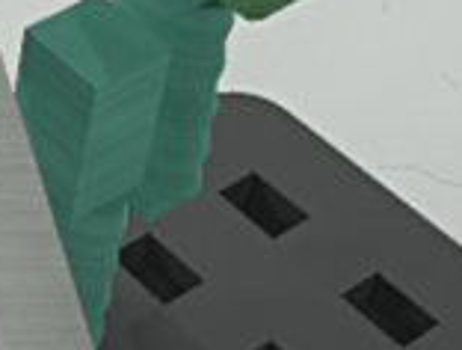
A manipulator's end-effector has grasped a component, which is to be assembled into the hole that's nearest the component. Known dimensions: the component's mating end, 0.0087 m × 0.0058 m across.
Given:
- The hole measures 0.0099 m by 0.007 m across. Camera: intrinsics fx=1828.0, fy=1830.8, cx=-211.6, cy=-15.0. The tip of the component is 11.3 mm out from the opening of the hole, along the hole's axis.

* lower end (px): [138, 194]
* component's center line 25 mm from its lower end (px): [166, 35]
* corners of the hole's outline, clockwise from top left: [108, 255], [149, 231], [205, 281], [164, 306]
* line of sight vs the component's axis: 46°
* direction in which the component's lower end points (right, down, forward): [-0.01, 0.78, 0.62]
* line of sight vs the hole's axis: 43°
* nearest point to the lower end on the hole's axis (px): [171, 205]
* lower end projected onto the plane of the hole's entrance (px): [124, 256]
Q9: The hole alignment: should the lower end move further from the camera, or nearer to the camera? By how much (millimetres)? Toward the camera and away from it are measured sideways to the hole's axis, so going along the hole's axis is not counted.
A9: nearer, 0.5 mm
